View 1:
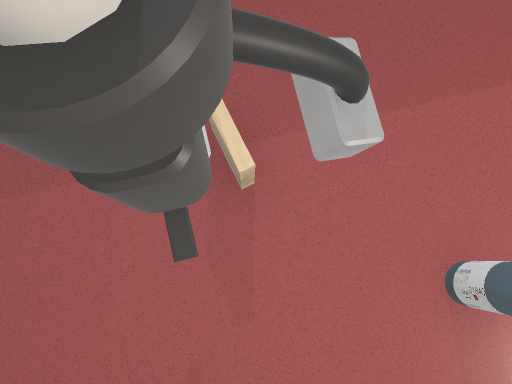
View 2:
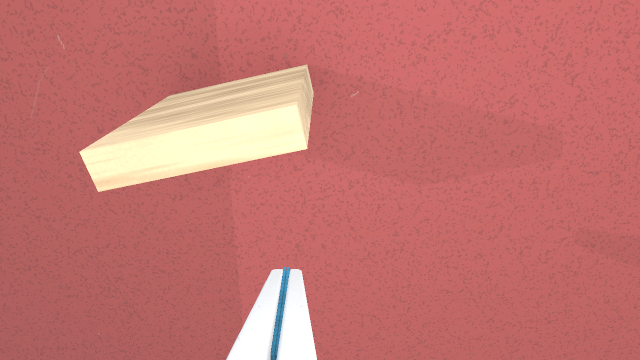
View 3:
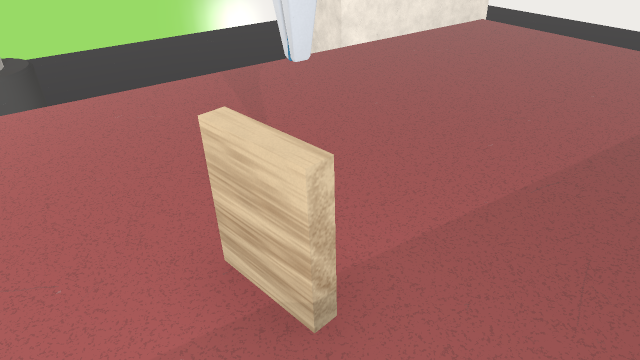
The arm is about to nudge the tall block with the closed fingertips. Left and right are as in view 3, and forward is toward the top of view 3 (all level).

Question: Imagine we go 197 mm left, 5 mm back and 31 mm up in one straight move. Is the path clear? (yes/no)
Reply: yes
